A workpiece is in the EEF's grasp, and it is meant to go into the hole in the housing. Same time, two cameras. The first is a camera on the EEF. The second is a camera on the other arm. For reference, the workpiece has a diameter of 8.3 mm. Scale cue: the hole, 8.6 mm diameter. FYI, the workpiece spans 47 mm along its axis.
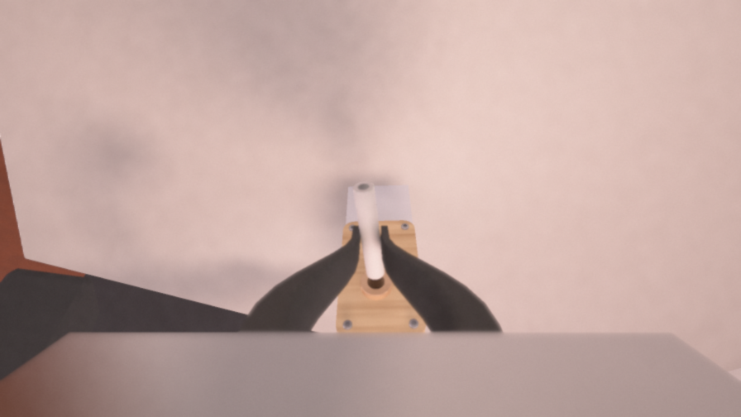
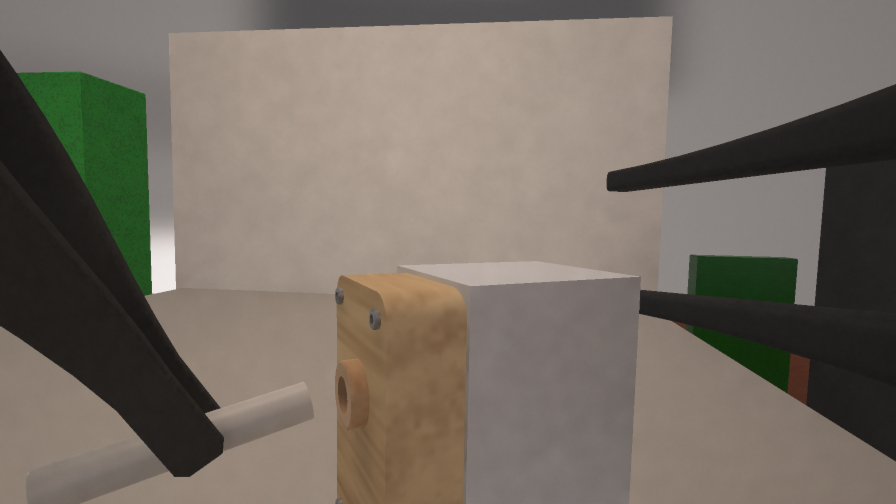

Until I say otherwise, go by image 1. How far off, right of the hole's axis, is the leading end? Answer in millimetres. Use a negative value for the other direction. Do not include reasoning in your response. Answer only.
0.0
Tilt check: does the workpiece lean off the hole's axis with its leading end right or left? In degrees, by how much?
Right, 3°
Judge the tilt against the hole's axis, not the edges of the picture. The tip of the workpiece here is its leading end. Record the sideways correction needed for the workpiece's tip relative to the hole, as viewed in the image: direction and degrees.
Left, 3°
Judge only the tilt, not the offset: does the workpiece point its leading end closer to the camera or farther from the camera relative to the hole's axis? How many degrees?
Closer, 10°
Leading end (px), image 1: (375, 272)
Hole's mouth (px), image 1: (376, 281)
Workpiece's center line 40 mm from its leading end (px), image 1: (365, 202)
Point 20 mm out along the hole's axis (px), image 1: (374, 256)
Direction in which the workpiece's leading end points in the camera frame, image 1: [0.11, 0.81, 0.58]
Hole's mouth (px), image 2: (342, 395)
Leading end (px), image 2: (307, 400)
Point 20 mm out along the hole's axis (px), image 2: (247, 409)
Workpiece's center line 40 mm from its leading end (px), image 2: (86, 476)
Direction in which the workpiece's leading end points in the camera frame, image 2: [0.85, -0.19, 0.48]
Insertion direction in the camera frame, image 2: [0.89, -0.02, 0.45]
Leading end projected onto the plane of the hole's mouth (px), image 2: (342, 394)
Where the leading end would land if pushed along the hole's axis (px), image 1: (375, 281)
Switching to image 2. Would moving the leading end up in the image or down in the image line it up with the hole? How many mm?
Down, 0.1 mm
